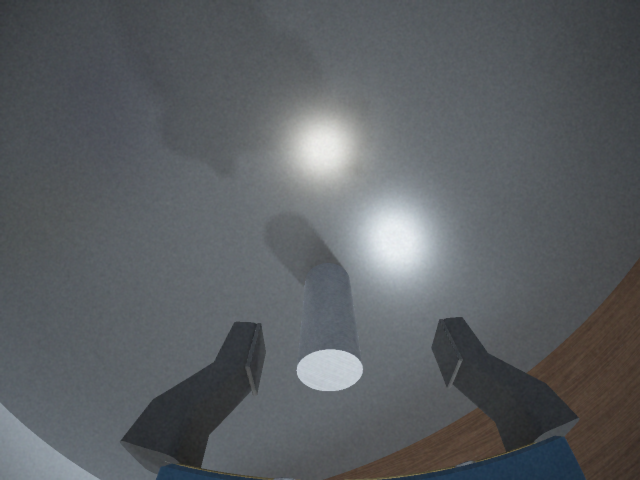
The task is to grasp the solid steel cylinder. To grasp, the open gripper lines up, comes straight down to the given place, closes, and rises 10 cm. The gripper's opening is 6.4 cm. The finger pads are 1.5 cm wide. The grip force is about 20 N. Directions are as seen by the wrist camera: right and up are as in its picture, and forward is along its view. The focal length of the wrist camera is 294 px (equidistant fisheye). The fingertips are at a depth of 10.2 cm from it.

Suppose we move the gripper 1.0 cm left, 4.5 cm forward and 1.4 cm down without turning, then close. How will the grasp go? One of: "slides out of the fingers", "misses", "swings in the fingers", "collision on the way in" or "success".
success

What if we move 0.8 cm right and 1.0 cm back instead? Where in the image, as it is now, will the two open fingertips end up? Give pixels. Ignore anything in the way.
(281, 347) and (464, 339)

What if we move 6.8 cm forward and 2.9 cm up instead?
(284, 251) and (393, 250)
